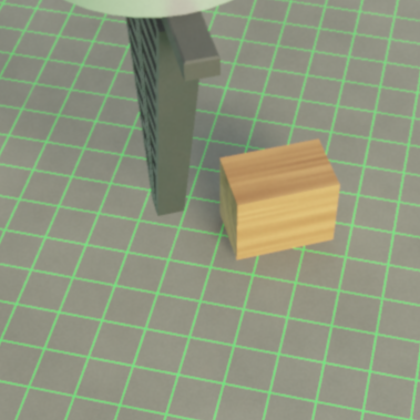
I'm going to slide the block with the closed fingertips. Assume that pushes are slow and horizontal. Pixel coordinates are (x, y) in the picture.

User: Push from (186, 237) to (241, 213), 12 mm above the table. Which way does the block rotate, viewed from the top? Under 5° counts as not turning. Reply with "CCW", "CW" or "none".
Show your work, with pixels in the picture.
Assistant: In the picture, it goes mostly right.
The center of mass is at (277, 199).
The push's line passes through the center of mass.
Pushing right, through the center of mass, slides it with almost no turn.
Answer: none
